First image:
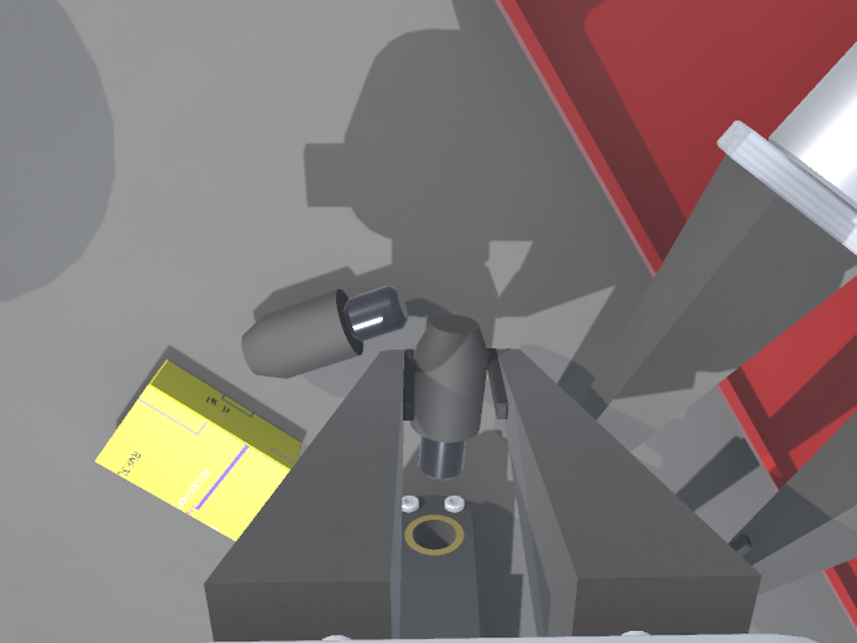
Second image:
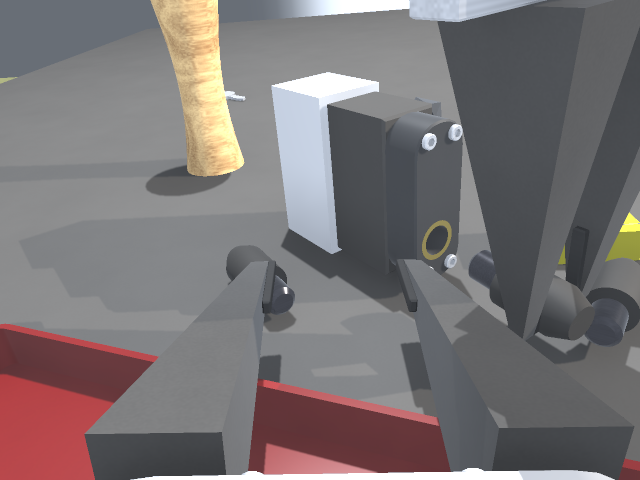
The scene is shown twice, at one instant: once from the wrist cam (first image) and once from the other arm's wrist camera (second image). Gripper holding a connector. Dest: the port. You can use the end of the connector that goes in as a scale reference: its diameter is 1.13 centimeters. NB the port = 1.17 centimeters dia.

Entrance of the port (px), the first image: (434, 534)
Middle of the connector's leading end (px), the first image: (440, 471)
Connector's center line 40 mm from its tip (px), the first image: (454, 326)
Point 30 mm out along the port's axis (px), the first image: (434, 438)
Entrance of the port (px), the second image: (437, 240)
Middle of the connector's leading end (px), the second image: (477, 262)
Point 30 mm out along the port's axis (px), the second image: (504, 271)
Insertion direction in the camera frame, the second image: [-0.58, -0.35, 0.74]
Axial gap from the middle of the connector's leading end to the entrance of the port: 2.00 cm
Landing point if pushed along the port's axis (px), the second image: (434, 242)
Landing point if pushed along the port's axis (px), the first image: (440, 533)

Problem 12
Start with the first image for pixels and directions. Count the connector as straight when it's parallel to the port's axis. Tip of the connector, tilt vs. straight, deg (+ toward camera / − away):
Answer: 2°

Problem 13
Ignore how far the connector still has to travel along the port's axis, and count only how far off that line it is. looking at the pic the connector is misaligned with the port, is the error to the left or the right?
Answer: to the right

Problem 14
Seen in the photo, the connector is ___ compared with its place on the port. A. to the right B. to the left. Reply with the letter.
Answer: A

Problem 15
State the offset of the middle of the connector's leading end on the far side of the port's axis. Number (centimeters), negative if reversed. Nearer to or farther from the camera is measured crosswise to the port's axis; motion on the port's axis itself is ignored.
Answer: 0.03

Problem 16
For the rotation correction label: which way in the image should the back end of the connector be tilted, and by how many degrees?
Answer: Left, 5°

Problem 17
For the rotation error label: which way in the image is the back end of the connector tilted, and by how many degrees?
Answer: Right, 5°

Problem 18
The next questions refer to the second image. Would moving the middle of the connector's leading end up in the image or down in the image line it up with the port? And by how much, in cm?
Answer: Up, 0.12 cm

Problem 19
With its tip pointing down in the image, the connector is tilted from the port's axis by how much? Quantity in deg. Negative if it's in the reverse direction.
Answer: -4

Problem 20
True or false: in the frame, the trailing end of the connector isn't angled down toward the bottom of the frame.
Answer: False
